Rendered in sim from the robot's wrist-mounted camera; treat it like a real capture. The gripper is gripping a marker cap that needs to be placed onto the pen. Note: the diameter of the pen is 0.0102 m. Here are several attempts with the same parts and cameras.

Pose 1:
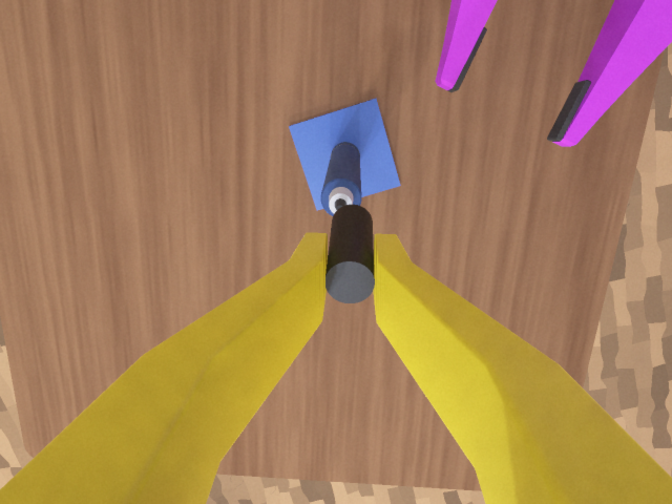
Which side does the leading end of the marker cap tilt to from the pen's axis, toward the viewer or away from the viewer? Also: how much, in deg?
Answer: 9° toward
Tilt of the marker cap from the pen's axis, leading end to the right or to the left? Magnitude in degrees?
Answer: 0°
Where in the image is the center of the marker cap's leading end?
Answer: (352,222)
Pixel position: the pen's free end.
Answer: (340,209)
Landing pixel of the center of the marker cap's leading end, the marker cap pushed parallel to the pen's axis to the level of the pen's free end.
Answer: (352,209)
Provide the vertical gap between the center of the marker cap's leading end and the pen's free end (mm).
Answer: 17.0

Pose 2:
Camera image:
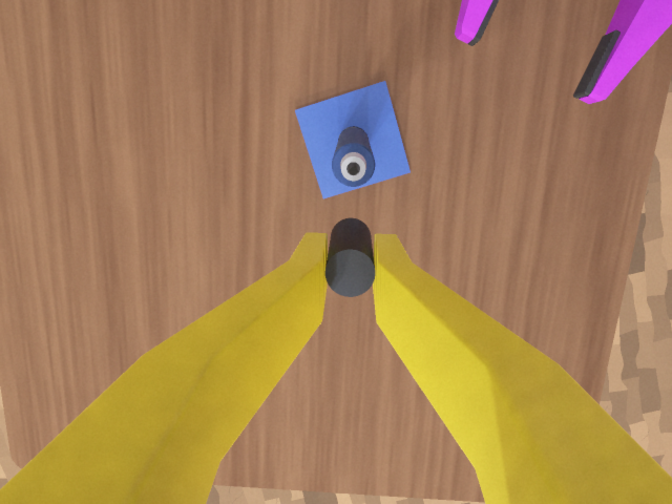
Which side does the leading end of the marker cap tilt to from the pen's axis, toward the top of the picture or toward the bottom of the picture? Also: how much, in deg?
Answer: 0°
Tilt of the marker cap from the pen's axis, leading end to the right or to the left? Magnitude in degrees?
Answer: 0°
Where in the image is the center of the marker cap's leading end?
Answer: (350,237)
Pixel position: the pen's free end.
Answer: (353,171)
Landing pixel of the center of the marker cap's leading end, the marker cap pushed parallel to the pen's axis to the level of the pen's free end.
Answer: (350,232)
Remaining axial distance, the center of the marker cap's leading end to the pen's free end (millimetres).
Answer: Can't tell exactly from nearly end-on: about 1 to 21 mm. A side view would help.

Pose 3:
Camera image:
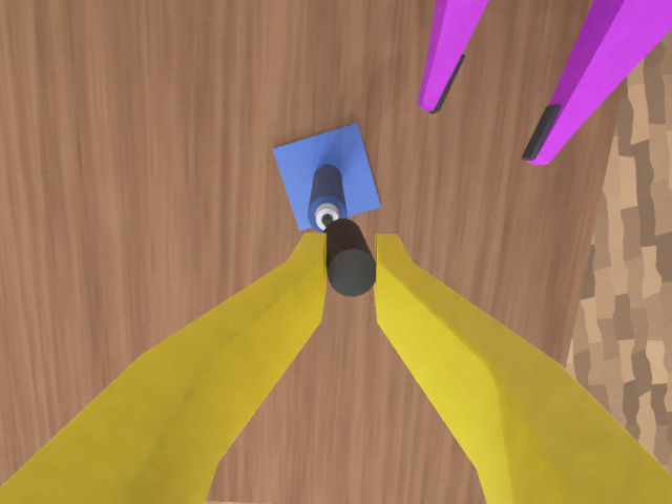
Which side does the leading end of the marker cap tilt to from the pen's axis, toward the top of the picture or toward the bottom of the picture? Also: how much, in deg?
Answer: 0°
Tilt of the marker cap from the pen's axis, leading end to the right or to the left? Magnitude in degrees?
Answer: 3° left
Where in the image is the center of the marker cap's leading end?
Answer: (342,237)
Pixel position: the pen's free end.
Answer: (327,223)
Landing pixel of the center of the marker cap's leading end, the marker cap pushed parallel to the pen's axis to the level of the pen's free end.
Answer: (340,223)
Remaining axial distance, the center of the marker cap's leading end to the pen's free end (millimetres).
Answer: Can't tell exactly from nearly end-on: about 15 to 38 mm. A side view would help.

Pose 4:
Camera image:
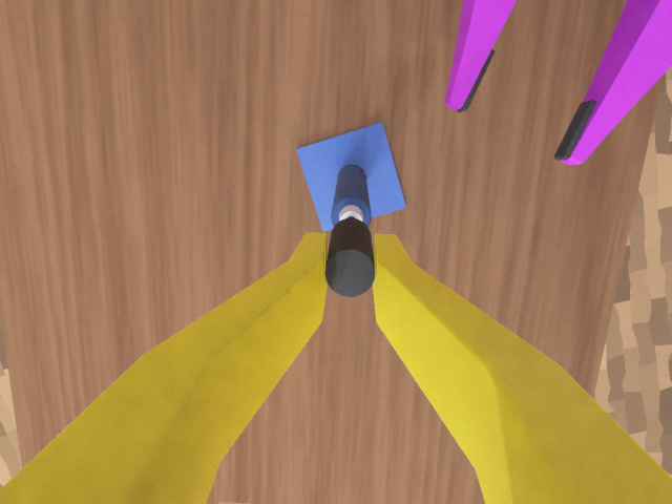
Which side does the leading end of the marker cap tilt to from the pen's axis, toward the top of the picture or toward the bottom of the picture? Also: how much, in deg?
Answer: 0°
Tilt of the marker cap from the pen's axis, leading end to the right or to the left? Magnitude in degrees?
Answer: 0°
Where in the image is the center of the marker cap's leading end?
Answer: (350,237)
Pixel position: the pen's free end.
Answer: (351,226)
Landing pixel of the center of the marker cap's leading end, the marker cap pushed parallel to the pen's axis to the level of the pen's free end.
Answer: (351,226)
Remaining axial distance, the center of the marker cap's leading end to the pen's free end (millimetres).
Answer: Can't tell exactly from nearly end-on: about 10 to 32 mm. A side view would help.

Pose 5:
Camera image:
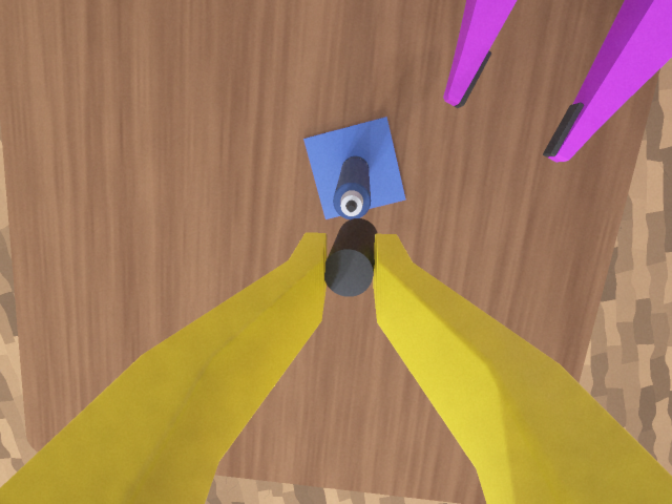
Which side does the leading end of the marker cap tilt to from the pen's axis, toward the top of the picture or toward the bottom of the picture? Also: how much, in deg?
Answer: 0°
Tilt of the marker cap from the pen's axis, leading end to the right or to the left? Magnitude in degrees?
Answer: 4° right
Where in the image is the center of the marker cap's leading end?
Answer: (358,237)
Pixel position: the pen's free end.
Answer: (351,209)
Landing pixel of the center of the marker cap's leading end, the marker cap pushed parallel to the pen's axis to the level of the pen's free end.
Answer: (358,216)
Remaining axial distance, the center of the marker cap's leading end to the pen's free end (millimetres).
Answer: Can't tell exactly from nearly end-on: about 27 to 50 mm. A side view would help.

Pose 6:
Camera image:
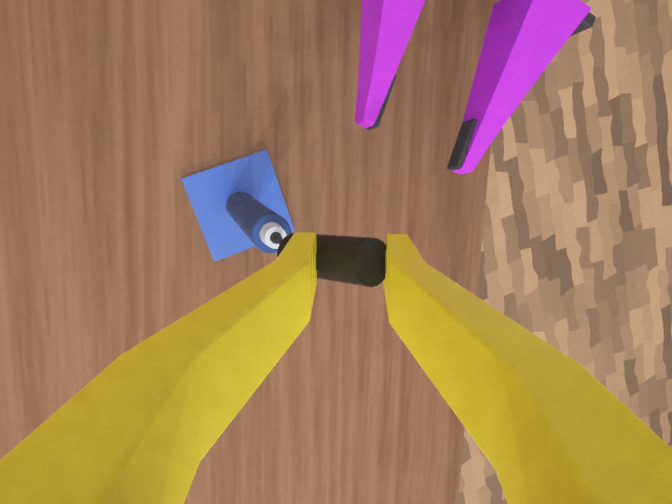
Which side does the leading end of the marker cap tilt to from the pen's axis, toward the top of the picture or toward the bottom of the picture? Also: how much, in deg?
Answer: 6° down
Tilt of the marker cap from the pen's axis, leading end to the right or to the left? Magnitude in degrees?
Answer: 22° left
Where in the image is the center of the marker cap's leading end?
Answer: (294,253)
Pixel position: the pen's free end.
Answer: (279,240)
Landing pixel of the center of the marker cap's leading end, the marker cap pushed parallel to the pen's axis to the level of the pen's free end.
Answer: (278,239)
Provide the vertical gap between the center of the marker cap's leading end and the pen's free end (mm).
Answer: 27.4

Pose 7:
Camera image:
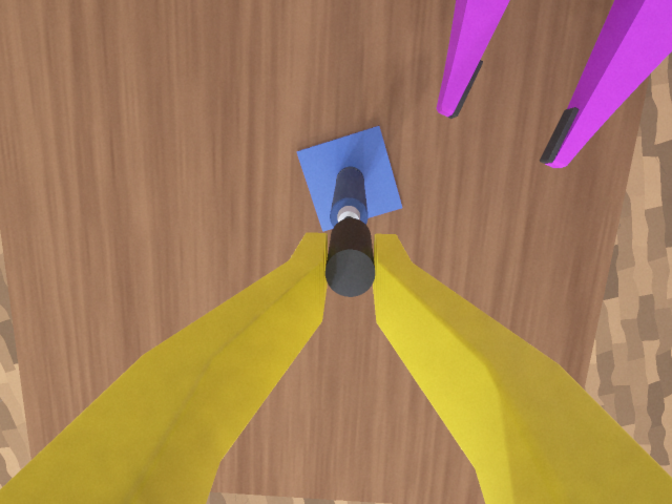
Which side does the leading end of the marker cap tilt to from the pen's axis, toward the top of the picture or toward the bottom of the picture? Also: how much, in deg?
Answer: 0°
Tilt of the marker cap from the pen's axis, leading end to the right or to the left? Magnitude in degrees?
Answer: 0°
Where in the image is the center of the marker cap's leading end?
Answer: (350,237)
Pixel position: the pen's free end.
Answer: (348,225)
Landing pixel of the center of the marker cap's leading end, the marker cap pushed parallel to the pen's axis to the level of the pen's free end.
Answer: (351,218)
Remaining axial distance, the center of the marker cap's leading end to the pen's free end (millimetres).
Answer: Can't tell exactly from nearly end-on: about 22 to 45 mm. A side view would help.

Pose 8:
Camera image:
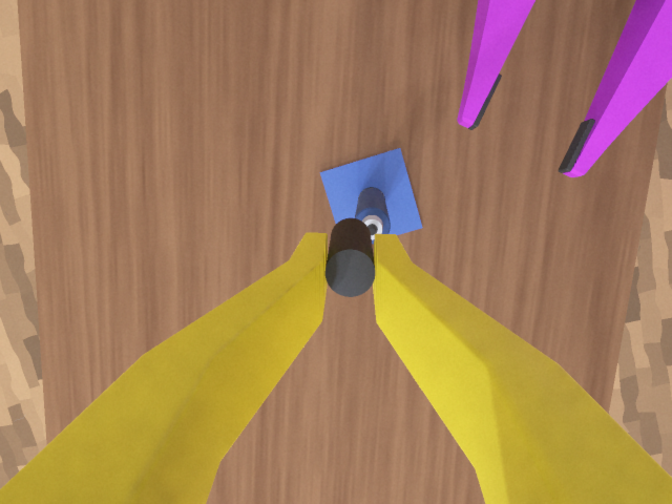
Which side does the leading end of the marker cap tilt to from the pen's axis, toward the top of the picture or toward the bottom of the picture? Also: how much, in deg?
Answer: 5° up
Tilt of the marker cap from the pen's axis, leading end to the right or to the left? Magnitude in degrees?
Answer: 2° left
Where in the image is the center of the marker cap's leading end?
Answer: (350,237)
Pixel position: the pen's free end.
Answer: (372,232)
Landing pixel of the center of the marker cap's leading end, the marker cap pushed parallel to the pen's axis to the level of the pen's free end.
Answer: (353,221)
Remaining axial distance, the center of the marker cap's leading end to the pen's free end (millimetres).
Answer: Can't tell exactly from nearly end-on: about 29 to 53 mm. A side view would help.
